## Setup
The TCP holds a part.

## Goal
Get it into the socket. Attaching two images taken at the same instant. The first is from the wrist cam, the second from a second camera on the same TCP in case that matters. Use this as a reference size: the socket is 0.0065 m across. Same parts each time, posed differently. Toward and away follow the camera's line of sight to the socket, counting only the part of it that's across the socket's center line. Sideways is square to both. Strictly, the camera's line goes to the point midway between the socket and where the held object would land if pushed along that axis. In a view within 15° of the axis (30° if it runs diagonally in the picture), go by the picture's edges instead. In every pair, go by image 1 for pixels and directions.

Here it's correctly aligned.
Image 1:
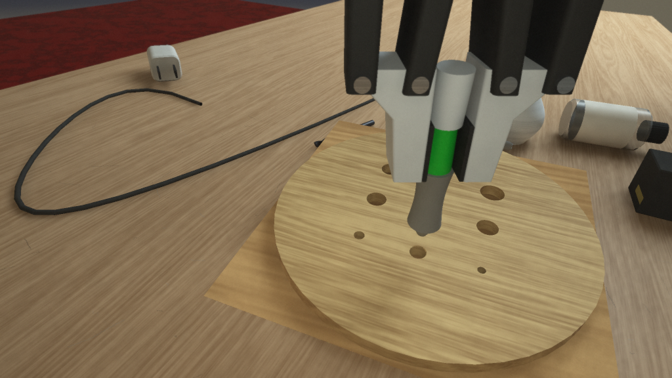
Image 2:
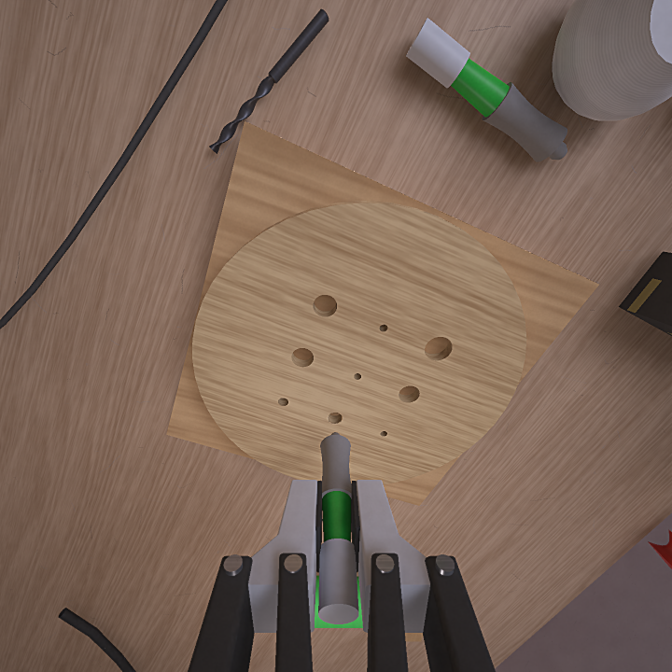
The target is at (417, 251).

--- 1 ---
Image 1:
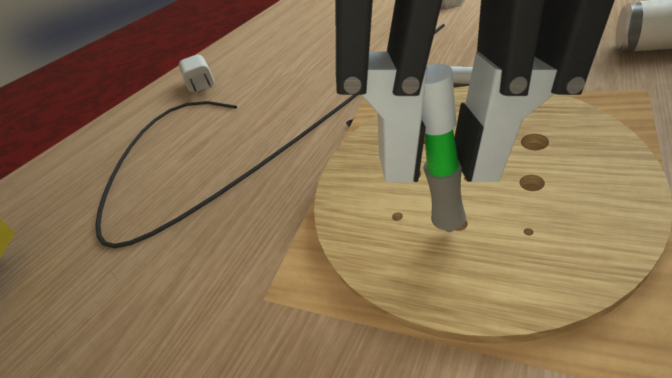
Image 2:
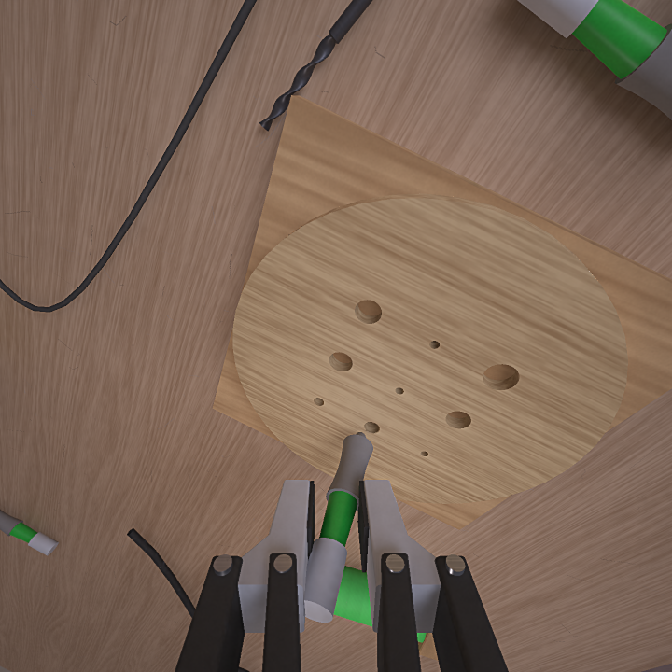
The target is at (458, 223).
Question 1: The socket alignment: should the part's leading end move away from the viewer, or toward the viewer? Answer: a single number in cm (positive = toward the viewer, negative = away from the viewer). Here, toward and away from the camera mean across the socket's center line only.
-0.37
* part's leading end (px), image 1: (449, 228)
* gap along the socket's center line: 0.23 cm

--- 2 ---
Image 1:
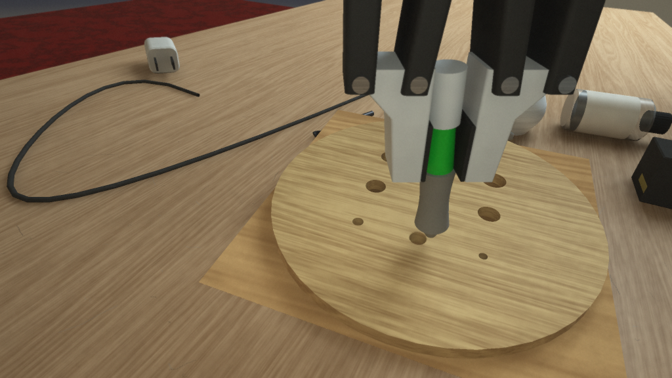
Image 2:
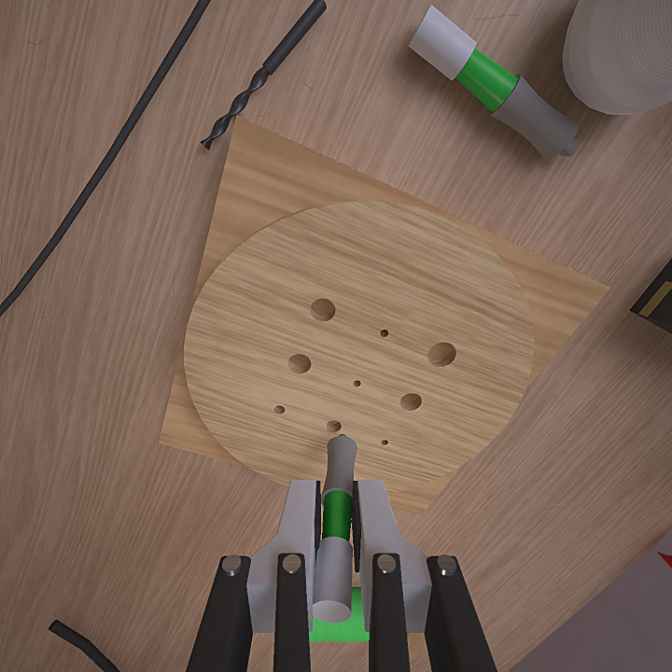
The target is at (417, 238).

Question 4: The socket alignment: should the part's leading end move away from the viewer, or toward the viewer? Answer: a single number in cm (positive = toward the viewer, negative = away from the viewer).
-0.07
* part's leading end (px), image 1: (430, 234)
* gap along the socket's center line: 0.42 cm

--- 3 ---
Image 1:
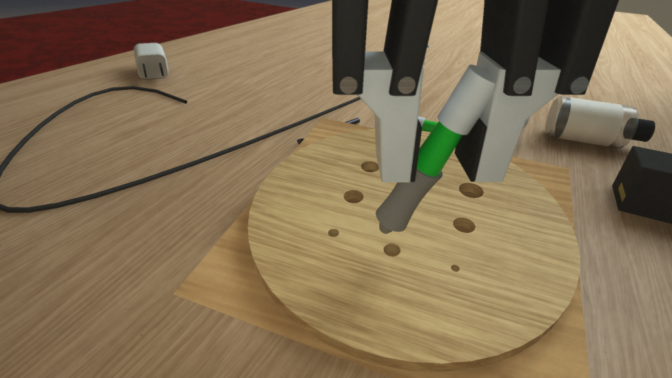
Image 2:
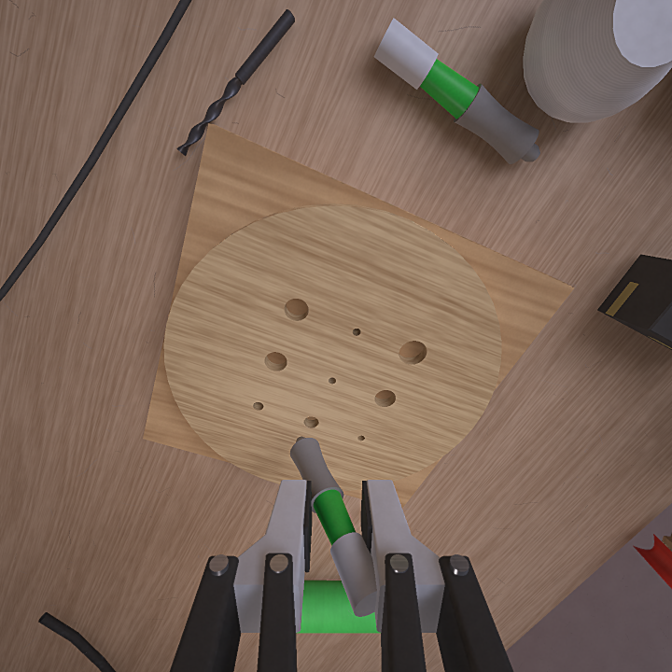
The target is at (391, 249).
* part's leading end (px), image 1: (383, 230)
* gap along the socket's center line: 1.08 cm

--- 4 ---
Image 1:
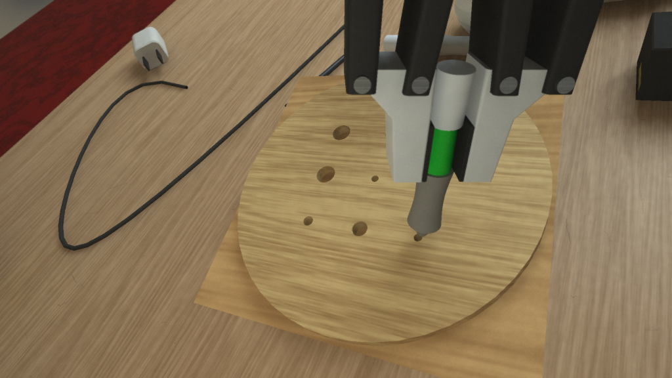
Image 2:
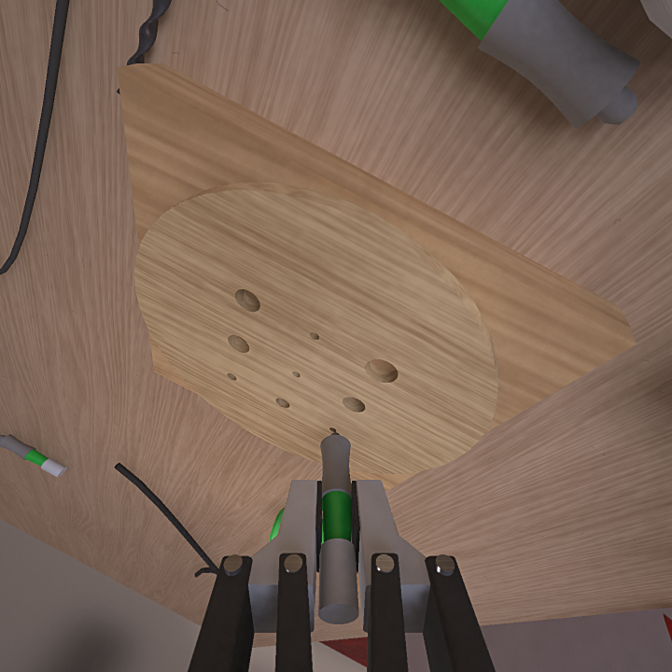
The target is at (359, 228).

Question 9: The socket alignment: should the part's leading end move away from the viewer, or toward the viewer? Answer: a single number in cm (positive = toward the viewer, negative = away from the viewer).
-1.58
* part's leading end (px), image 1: (421, 232)
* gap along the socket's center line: 0.25 cm
